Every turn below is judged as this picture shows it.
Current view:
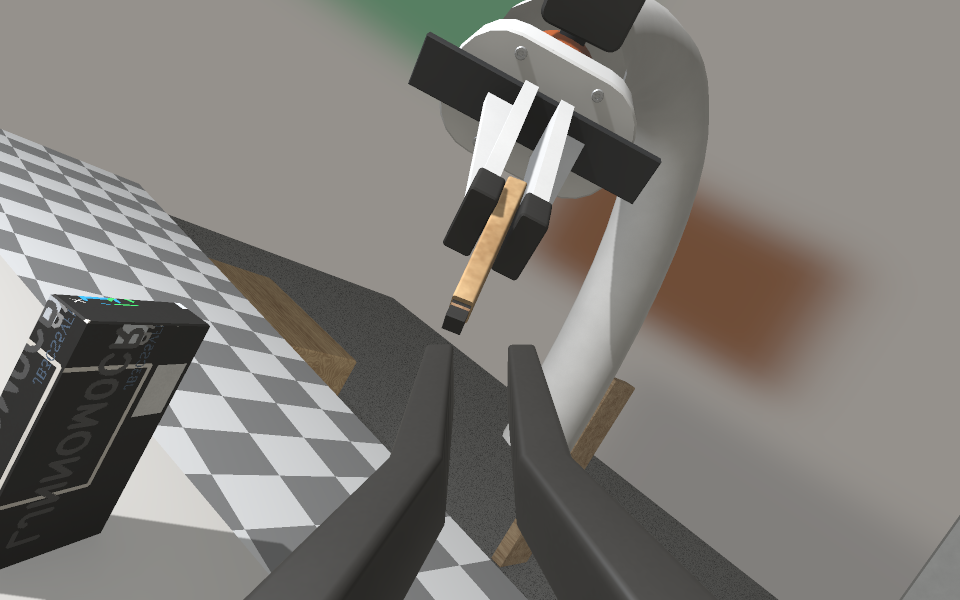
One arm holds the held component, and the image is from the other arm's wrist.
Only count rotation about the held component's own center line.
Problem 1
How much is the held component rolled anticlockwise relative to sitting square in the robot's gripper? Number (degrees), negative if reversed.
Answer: +9
